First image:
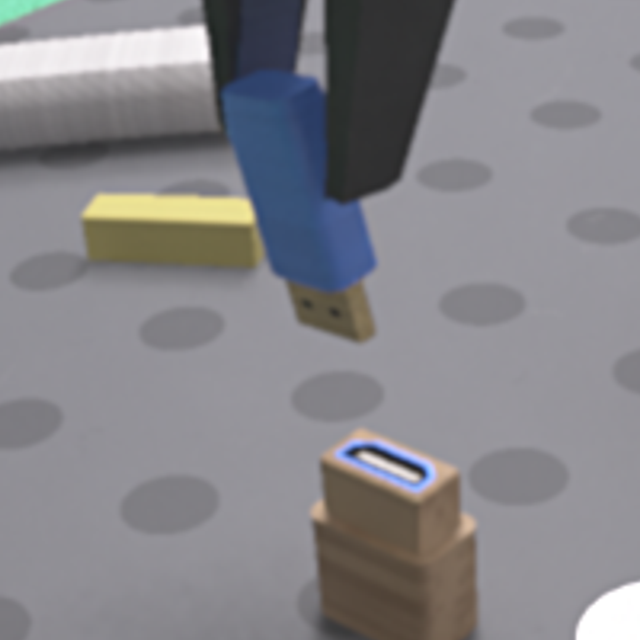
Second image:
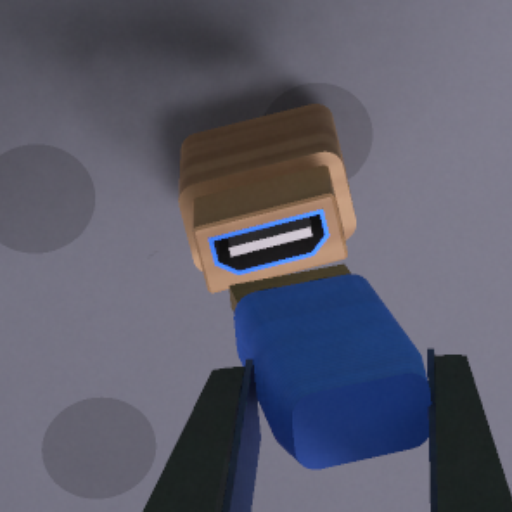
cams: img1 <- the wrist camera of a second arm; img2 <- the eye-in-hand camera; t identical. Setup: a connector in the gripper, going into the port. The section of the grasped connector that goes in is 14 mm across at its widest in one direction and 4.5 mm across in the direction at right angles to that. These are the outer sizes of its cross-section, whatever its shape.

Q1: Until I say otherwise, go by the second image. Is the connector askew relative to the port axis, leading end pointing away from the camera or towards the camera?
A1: Away
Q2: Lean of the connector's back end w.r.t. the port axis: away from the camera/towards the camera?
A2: Towards
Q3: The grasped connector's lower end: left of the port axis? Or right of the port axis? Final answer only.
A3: Right
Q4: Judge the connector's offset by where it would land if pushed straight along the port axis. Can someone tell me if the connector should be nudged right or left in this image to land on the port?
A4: It should be nudged left.
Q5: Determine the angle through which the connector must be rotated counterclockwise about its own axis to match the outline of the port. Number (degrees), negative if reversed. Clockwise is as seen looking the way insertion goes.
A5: 8
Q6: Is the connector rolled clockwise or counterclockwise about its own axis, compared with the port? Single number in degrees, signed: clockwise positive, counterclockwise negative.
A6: 8
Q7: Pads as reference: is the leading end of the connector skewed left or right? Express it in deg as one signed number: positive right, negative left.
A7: -16
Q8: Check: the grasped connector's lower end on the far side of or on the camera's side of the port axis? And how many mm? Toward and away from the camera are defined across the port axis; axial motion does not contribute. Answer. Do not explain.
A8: Camera's side, 5.5 mm
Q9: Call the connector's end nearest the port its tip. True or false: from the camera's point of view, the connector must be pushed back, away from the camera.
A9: True
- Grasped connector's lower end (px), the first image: x=341, y=327
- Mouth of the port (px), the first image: x=388, y=462
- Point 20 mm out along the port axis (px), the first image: x=380, y=345
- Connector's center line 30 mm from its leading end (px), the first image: x=283, y=131
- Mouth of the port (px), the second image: x=270, y=244
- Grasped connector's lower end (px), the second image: x=288, y=291
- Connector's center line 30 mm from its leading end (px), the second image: x=347, y=393
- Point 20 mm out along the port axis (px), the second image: x=276, y=316
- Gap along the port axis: 24.7 mm
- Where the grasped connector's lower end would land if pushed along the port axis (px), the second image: x=279, y=205
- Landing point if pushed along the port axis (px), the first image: x=353, y=473
